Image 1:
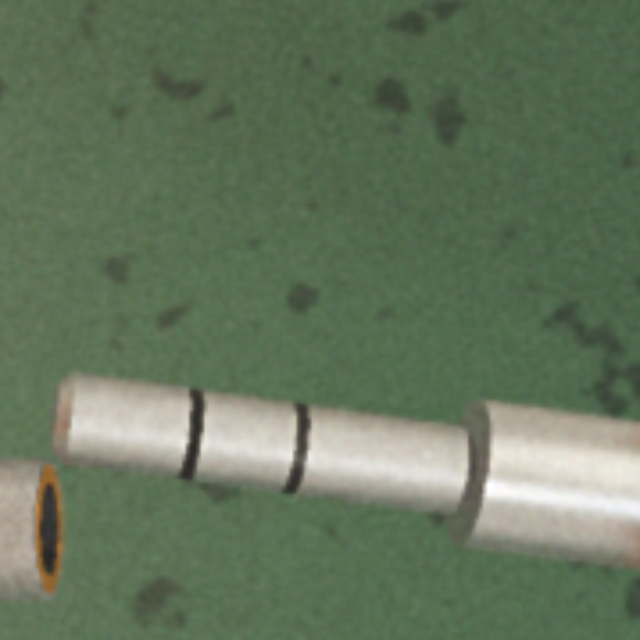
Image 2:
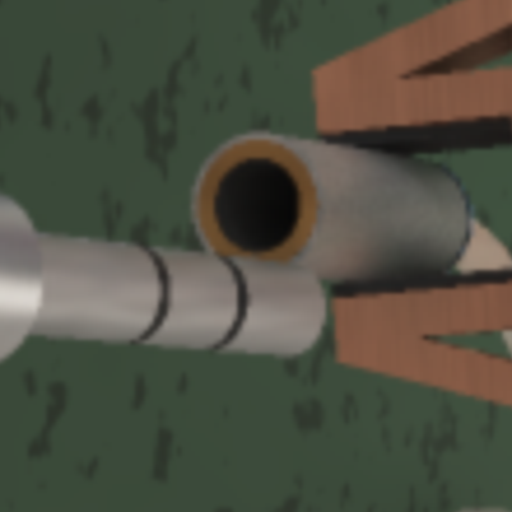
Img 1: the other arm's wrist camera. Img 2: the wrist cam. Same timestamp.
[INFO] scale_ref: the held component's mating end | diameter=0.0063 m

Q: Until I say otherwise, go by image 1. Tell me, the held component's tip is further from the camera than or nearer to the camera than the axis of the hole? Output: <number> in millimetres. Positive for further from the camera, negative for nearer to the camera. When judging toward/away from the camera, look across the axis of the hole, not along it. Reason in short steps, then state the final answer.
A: Image 1: tip at [54, 415], hole at [49, 529]
Image 2: tip at [299, 310], hole at [257, 205]
Let g be the gap along the axis, d the offset away from image 1's camera, and s the offset downward in image 1
s ≈ -7.9 mm
In image 1 it looks 0.4 mm out along the axis: 0.98 g + 0.2 d + 0.01 s = 0.4
In image 2 it looks -3.5 mm out along the axis: 0.39 g + 0.87 d + 0.29 s = -3.5
Solving: g = 0.9 mm, d = -1.8 mm
Answer: -1.8

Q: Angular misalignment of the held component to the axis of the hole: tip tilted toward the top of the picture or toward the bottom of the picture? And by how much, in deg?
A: Up, 7°

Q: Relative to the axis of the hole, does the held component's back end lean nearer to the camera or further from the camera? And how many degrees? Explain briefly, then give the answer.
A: If it were straight, the held component would be seen about 78° from end-on
It's seen about 95° from end-on
Its back end leans 95 - 78 = 17° further from the camera, so its tip points nearer to the camera
Answer: Further, 17°
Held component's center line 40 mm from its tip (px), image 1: [598, 490]
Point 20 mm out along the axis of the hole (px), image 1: [331, 531]
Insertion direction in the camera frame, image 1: [-0.99, -0.02, 0.12]
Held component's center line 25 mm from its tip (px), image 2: [40, 284]
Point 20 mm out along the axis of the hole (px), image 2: [133, 192]
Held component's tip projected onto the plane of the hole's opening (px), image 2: [303, 310]
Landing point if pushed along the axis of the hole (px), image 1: [42, 415]

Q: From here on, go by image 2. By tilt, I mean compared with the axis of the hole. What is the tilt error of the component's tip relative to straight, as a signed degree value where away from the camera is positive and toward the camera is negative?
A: -18°

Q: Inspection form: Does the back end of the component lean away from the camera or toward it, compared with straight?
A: The back end leans 18° away from the camera.
